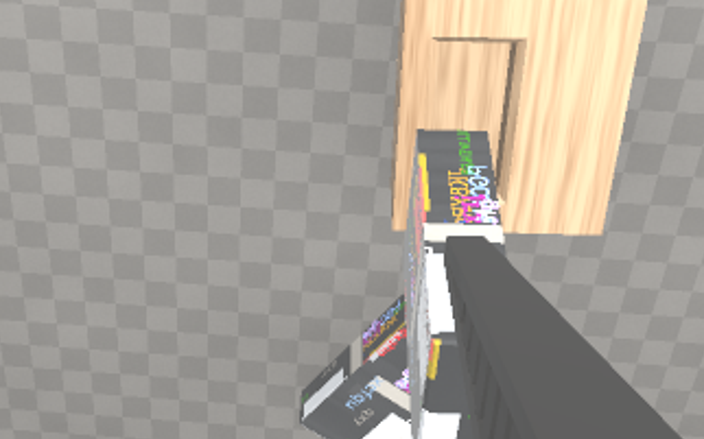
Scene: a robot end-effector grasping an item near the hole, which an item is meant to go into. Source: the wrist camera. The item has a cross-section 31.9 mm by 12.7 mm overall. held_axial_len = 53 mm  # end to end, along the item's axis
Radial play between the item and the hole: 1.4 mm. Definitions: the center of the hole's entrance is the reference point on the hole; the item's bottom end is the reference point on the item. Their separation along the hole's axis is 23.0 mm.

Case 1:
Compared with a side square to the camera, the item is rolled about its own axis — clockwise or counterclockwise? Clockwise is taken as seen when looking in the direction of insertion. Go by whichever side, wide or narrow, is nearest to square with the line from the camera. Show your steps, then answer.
Across its tip, its midline runs from [412, 195] to [473, 197]
Square to the camera, that would run from [412, 199] to [473, 193]
So it's rolled about 10° clockwise
Answer: clockwise
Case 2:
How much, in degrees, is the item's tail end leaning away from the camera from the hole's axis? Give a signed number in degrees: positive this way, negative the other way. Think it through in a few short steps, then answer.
If it were straight, the item would be seen about 32° from end-on
It's seen about 40° from end-on
Its tail end leans 40 - 32 = 8° farther from the camera, so its tip points closer to the camera
Answer: +8
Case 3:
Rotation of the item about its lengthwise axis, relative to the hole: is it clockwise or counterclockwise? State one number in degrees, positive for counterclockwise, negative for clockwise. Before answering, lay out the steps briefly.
Across its tip, its midline runs from [412, 195] to [473, 197]
Matched to the hole, that would run from [412, 196] to [473, 197]
So it's rolled about 1° clockwise
Answer: -1
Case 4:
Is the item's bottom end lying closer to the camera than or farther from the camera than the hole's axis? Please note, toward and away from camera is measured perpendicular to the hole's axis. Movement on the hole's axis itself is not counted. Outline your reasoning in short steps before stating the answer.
Tip at [442, 196], hole at [469, 124]
Gap along the axis ≈ 23.0 mm
Pushed straight in, it lands at [436, 138]
Its miss has a component of 8.8 px farther from the camera
Scale that way ≈ 4.29 px/mm
Offset = 8.8 / 4.29 = 2.1 mm
Answer: farther
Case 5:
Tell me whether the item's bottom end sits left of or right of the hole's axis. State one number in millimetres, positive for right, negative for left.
-7.2
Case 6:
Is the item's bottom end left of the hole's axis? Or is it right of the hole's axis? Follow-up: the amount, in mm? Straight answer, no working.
left, 7.2 mm
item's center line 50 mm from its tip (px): [461, 398]
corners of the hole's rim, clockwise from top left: [438, 45], [517, 46], [498, 197], [426, 196]
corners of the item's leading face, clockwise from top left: [419, 130], [483, 131], [463, 256], [405, 255]
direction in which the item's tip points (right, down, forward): [0.05, -0.70, 0.71]
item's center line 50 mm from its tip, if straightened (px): [461, 366]
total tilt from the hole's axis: 8°
